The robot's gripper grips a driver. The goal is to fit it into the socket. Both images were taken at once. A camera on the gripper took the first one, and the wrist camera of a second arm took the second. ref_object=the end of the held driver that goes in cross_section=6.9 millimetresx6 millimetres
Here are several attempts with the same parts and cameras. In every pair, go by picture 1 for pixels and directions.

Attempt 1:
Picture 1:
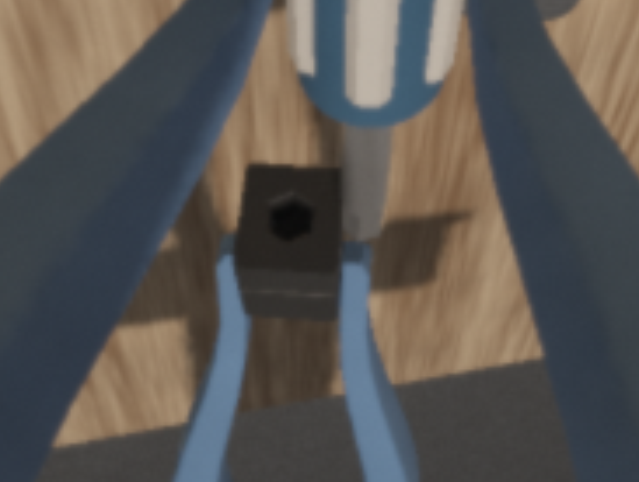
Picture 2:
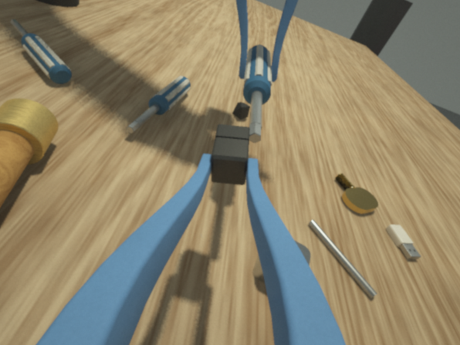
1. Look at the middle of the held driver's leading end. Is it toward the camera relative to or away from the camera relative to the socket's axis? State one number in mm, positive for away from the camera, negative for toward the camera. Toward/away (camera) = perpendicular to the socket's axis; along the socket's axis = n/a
-2.3

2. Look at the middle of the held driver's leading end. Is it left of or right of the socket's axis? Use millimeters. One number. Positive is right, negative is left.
+11.0

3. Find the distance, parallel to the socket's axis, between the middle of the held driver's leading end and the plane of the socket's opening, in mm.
1.7 mm

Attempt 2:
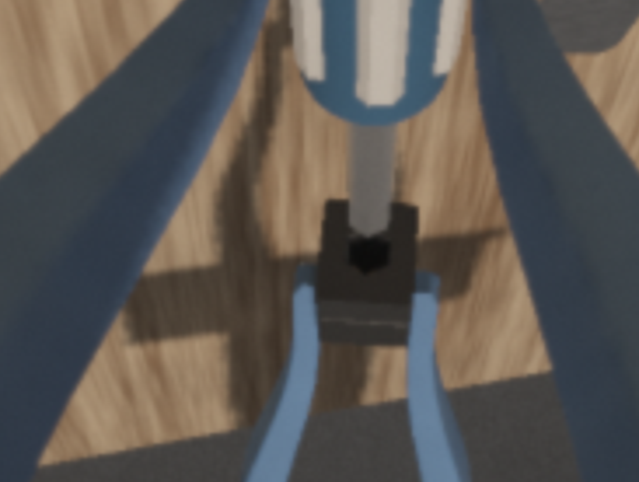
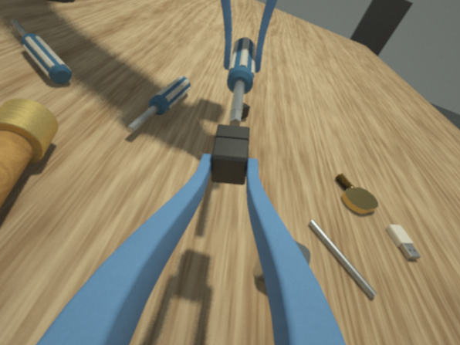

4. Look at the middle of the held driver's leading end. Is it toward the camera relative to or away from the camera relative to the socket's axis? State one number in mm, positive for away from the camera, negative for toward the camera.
0.0

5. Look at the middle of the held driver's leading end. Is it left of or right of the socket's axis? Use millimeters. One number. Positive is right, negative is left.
0.0

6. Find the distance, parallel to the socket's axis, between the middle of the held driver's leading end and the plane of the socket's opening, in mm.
14.3 mm

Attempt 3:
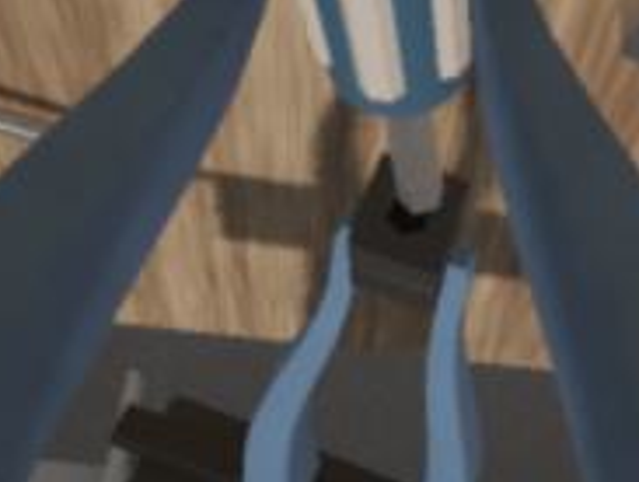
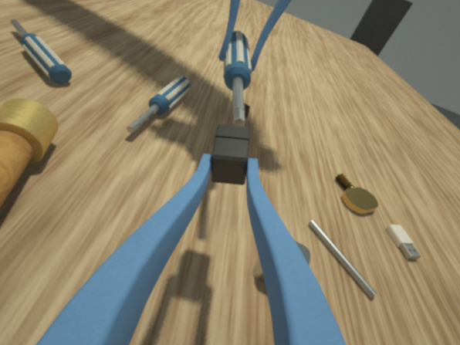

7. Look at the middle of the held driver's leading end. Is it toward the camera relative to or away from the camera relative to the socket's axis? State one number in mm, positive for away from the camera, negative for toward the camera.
-1.9

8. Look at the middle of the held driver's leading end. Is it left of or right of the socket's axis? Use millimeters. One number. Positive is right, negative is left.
+1.7

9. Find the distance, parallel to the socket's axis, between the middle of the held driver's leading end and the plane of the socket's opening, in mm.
13.3 mm

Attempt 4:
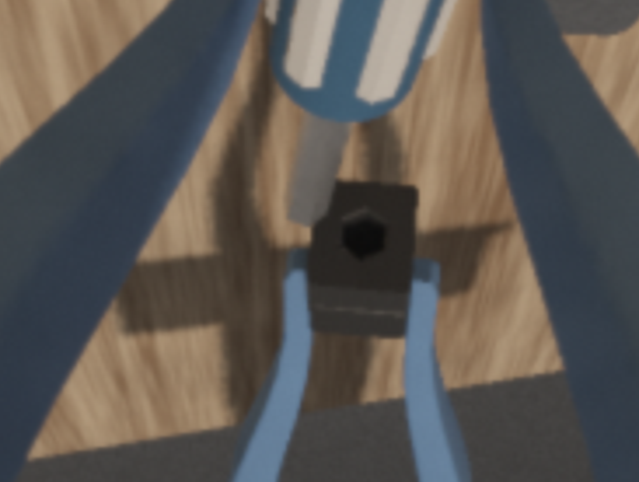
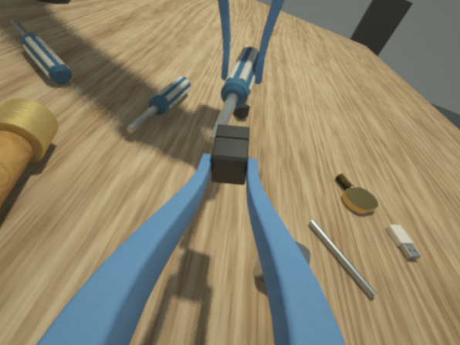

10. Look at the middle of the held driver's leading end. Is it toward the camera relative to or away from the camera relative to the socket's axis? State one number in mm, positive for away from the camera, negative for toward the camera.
+4.2

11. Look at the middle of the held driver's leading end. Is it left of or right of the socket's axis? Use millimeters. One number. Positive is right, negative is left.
-8.9

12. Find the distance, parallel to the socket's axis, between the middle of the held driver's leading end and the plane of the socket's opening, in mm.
1.4 mm
